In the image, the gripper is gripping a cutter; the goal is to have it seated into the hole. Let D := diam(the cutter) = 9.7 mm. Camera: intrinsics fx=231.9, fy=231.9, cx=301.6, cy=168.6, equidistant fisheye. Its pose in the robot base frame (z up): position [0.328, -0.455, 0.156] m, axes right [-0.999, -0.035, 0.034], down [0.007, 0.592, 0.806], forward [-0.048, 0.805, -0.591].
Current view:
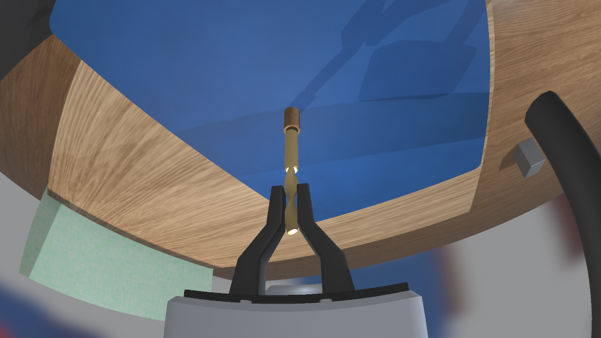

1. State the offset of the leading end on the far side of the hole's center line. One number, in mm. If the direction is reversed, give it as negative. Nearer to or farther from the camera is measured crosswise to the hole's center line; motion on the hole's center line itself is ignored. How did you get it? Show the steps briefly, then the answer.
Leading end at x=291, y=132, hole at x=291, y=131
Gap along the axis ≈ 4.3 mm
Pushed straight in, it lands at x=291, y=129
Its miss has a component of 2.0 px towards the camera
Scale that way ≈ 0.9 px/mm
Offset = 2.0 / 0.9 = 2.2 mm
=> -2.2
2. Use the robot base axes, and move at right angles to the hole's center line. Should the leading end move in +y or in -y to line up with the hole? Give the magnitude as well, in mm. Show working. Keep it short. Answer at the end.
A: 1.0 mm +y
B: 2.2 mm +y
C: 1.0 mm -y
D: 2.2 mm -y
Move right ≈ 0.5 mm, along [-1.00, -0.01, 0.00]
Move away from the camera ≈ 2.2 mm, along [-0.01, 1.00, 0.00]
y: 0.5 × -0.01 + 2.2 × 1.0 = 2.2 mm
=> B
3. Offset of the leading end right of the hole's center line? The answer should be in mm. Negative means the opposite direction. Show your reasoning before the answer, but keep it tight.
Leading end at x=291, y=132, hole at x=291, y=131
Gap along the axis ≈ 4.3 mm
Pushed straight in, it lands at x=291, y=129
Its miss has a component of 0.6 px left
Scale that way ≈ 1.25 px/mm
Offset = 0.6 / 1.25 = 0.5 mm
=> -0.5
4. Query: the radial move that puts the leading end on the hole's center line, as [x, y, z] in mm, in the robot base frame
[-0.5, 2.2, 0.0]
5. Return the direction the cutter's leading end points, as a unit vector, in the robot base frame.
[0.00, 0.00, -1.00]
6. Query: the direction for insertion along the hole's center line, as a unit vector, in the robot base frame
[0.00, 0.00, -1.00]
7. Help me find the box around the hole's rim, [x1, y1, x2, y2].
[285, 126, 298, 135]
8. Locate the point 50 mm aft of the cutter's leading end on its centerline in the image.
x=291, y=187
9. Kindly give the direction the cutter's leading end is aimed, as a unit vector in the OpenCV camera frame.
[-0.03, -0.81, 0.59]
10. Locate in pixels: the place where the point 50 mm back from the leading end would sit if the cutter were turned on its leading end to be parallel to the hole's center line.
x=291, y=187
